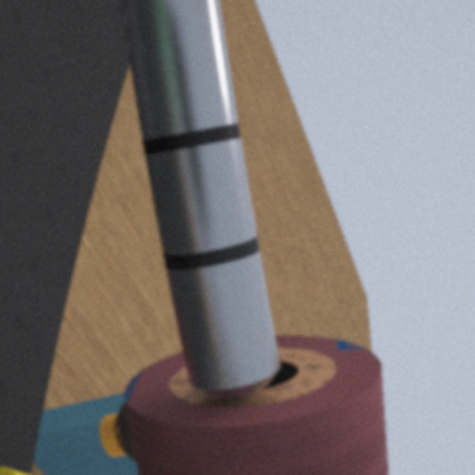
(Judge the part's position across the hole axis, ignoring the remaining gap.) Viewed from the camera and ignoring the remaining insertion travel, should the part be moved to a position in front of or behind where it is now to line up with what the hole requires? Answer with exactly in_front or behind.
behind

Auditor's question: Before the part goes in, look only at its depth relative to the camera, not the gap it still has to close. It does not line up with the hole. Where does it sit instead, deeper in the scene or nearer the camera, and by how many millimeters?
Nearer the camera, 4.5 mm

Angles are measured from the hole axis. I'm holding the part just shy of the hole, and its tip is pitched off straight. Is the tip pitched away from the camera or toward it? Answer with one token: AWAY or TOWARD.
TOWARD

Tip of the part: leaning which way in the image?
Right

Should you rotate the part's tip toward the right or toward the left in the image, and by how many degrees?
Toward the left, 4°

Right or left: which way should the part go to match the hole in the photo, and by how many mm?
Right, 1.2 mm

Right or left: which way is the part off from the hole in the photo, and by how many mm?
Left, 1.2 mm

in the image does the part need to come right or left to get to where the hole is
right
